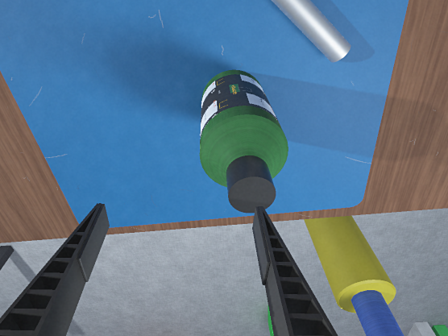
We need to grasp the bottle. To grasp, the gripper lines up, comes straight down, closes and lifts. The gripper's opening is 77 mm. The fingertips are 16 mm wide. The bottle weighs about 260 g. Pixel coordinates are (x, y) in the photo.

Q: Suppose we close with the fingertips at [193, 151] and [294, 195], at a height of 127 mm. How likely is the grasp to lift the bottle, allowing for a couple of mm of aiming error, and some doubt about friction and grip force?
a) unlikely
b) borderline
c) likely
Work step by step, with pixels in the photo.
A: Way in: clear.
The fingers overlap it by 21 mm from their tips.
Width at the pads: 27 mm
Once gripped, the pads press on it head-on.
Weight: about 260 g
Center of mass: [238, 127], 1 mm horizontally from the middle of where it's gripped
The pads can hold that.
Answer: c
